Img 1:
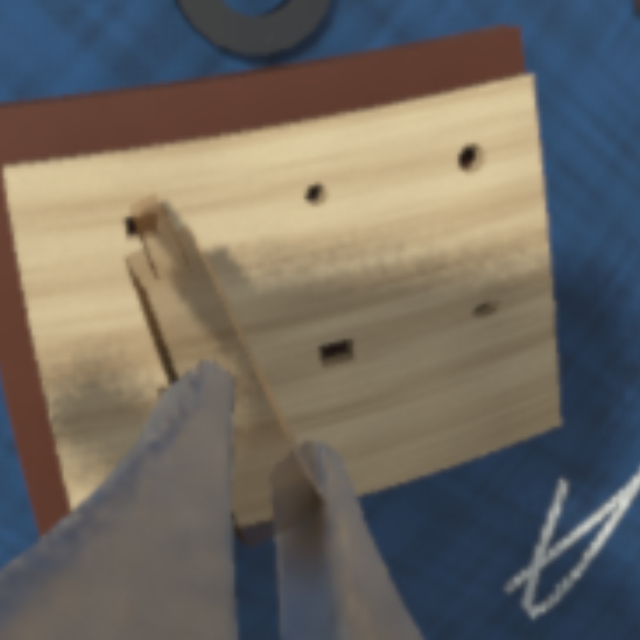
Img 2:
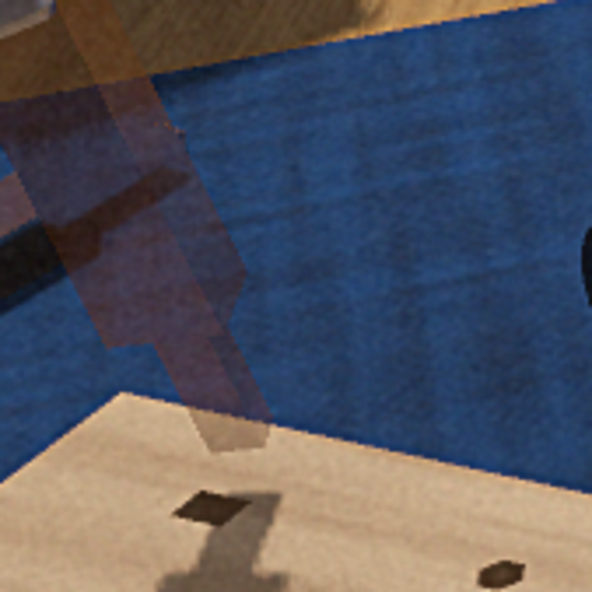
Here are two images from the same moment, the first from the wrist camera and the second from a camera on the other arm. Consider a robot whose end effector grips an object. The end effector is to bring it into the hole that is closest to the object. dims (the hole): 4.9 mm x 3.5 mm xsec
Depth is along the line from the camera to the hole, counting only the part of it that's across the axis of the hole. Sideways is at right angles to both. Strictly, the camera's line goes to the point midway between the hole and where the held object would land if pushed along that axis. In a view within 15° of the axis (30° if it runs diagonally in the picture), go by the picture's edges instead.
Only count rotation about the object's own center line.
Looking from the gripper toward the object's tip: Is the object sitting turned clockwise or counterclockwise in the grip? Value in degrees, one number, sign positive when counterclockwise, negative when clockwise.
-20.4

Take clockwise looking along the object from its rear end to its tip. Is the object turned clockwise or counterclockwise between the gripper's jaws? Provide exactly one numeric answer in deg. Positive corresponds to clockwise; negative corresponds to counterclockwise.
20.4

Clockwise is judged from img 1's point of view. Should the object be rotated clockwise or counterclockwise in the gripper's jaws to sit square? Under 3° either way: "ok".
counterclockwise

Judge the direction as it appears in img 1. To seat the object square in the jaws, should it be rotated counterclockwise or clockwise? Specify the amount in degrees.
counterclockwise, 20.4°
